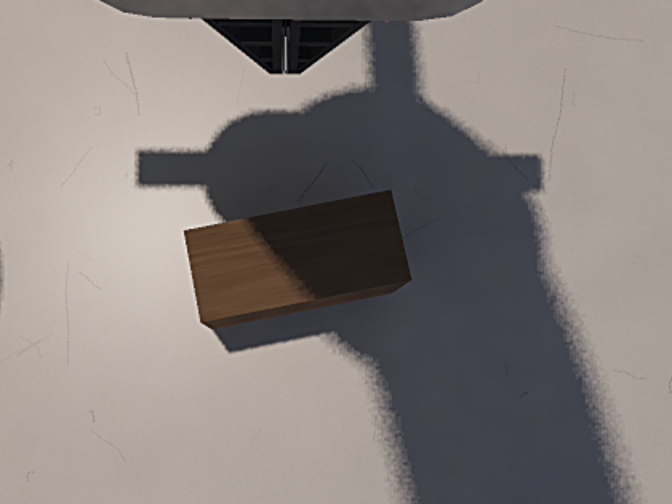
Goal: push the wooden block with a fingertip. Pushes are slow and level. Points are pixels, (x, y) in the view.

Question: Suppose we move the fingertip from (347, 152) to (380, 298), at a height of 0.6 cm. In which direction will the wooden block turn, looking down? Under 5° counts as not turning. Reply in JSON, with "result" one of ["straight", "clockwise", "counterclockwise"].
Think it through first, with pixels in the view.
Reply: In the view, it goes mostly down.
The center of mass is at (295, 264). Projected to the push's height, it's at (294, 269).
The push's line passes right of the center of mass.
Pushing down, right of the center of mass, turns it clockwise.
Answer: {"result": "clockwise"}
